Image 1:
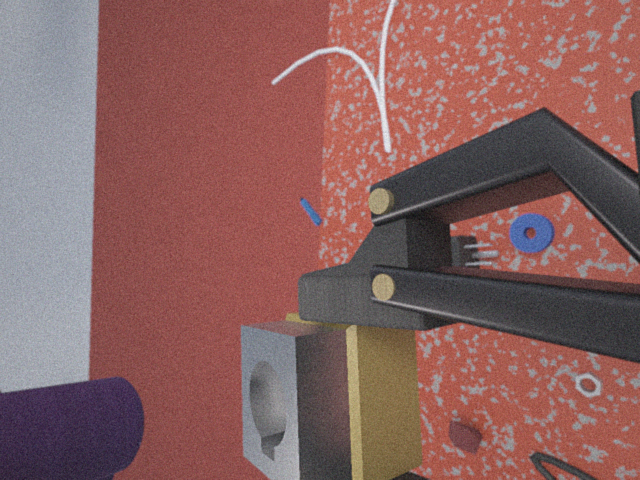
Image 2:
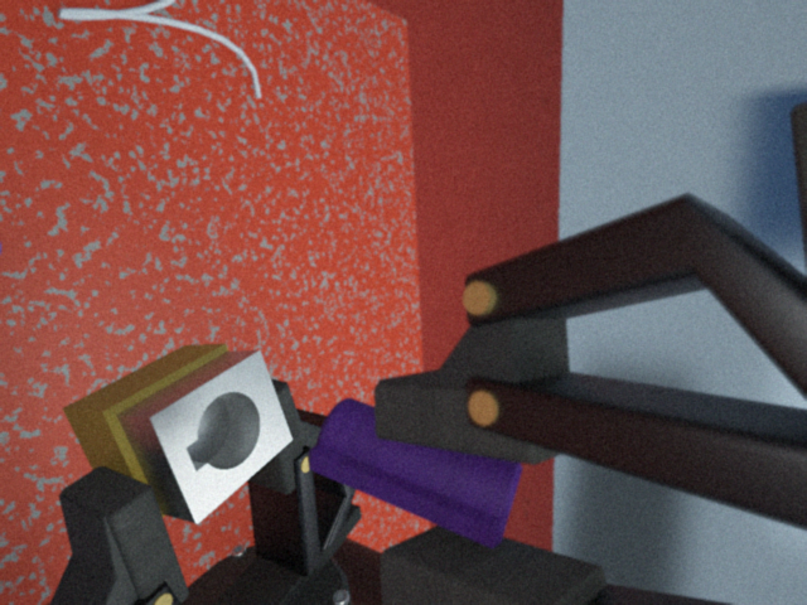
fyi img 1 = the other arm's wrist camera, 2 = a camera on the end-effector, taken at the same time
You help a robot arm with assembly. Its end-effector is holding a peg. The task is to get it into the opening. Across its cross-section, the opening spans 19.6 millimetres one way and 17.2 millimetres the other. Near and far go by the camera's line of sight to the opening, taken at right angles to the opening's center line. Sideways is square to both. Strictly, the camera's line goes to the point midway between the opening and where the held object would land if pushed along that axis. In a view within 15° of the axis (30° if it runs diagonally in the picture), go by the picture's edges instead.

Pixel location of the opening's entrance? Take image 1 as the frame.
[266, 402]
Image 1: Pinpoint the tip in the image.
[120, 421]
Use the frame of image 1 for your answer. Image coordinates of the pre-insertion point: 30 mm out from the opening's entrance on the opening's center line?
[106, 441]
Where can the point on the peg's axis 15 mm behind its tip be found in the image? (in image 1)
[19, 446]
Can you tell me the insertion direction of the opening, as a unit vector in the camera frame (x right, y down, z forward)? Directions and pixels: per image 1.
[0.82, 0.02, 0.57]
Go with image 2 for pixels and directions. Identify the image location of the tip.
[332, 432]
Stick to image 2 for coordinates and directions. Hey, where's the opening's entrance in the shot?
[231, 430]
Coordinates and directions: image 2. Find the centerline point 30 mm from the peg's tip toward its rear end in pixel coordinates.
[476, 489]
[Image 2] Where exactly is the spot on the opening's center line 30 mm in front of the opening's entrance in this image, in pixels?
[332, 440]
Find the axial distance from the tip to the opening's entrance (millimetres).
27.8 mm
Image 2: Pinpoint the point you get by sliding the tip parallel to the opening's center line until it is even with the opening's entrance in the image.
[239, 423]
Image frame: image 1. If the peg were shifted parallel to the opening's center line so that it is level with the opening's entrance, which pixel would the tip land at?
[266, 389]
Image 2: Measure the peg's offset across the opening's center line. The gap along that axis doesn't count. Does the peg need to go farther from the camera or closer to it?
Closer to the camera, by 2.1 mm.
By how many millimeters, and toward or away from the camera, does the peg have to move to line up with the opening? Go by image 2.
2.1 mm toward the camera.
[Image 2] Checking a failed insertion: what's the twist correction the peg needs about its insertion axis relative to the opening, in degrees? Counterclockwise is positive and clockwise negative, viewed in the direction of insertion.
8°
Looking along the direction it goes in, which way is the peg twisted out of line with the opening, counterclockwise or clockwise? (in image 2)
It's twisted 8° clockwise out of line.
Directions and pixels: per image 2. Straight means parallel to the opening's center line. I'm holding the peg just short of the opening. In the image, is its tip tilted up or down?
Up
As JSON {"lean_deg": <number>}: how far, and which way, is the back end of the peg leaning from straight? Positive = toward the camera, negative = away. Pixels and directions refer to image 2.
{"lean_deg": -20}
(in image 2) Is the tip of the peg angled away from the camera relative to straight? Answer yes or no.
no
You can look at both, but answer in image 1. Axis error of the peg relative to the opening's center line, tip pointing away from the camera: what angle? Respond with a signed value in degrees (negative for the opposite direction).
+24
